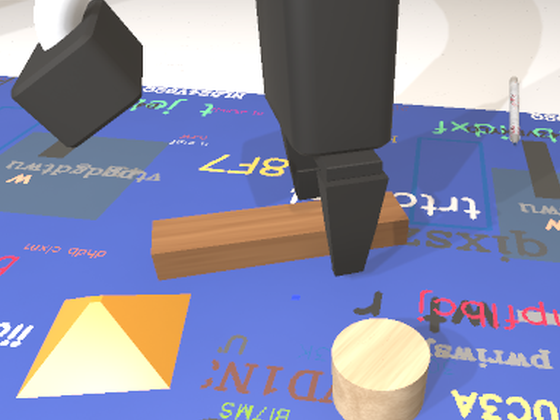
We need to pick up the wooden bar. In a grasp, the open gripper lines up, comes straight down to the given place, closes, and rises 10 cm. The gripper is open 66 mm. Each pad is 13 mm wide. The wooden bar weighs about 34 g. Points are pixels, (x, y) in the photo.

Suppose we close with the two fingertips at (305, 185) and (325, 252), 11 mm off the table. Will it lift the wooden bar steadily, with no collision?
Yes
